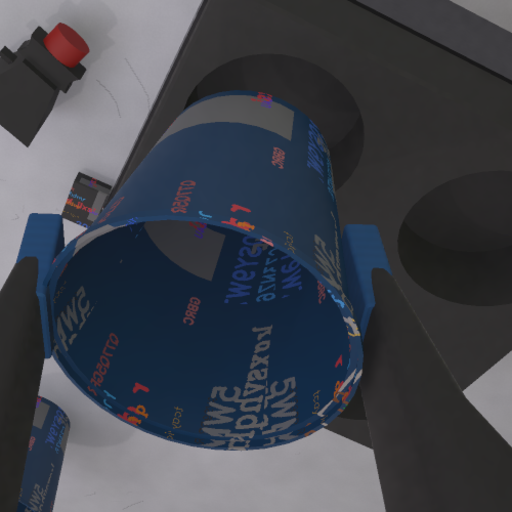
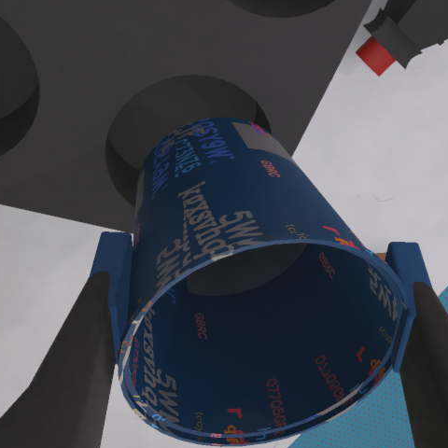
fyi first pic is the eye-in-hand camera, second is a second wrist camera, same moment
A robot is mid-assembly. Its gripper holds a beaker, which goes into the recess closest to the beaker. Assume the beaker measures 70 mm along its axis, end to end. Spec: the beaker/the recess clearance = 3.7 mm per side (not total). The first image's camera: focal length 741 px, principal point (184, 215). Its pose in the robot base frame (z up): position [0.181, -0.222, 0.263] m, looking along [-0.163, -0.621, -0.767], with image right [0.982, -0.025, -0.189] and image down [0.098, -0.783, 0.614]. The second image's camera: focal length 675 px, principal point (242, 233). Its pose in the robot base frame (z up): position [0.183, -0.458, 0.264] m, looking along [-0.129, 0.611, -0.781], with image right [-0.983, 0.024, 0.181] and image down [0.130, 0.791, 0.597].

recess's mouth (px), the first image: (270, 137)
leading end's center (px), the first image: (245, 166)
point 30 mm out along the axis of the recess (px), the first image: (259, 196)
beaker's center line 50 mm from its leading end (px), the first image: (212, 283)
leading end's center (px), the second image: (215, 186)
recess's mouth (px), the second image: (190, 153)
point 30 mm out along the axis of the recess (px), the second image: (202, 205)
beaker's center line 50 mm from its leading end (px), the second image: (250, 296)
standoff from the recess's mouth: 18.5 mm
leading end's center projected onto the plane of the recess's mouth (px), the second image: (206, 155)
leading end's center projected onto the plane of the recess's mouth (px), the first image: (253, 132)
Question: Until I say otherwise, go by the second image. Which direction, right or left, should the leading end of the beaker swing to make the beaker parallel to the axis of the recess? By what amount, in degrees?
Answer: right, 1 degree
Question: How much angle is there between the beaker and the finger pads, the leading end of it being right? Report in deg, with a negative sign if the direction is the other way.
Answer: -12
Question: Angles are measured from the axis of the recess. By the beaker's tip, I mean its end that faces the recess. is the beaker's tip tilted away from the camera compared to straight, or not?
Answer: no
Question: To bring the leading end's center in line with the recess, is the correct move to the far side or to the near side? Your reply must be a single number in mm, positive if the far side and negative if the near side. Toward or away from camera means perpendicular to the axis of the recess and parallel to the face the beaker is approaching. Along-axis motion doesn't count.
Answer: -2.3
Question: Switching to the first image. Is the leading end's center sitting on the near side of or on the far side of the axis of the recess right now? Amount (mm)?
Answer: near side, 0.8 mm
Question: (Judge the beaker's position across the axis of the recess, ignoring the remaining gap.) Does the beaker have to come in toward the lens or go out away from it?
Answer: out
